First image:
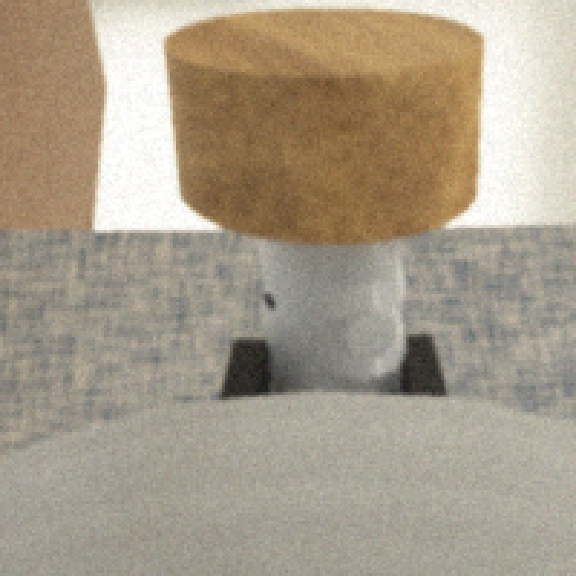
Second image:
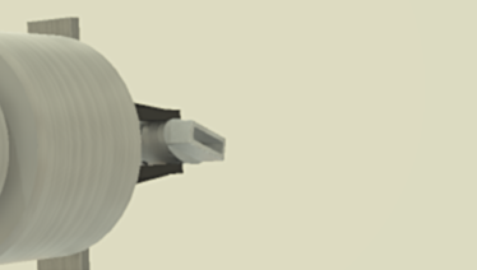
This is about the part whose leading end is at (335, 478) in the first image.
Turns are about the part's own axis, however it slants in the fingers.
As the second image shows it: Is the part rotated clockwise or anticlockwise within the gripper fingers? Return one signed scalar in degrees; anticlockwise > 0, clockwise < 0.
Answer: -16.5
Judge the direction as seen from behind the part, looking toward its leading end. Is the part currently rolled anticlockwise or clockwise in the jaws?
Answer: Anticlockwise
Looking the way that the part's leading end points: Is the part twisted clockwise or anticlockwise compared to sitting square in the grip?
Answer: Anticlockwise
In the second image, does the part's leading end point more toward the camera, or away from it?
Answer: Toward
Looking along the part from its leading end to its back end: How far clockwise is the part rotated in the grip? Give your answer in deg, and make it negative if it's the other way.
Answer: +16.5
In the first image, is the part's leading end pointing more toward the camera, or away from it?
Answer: Away
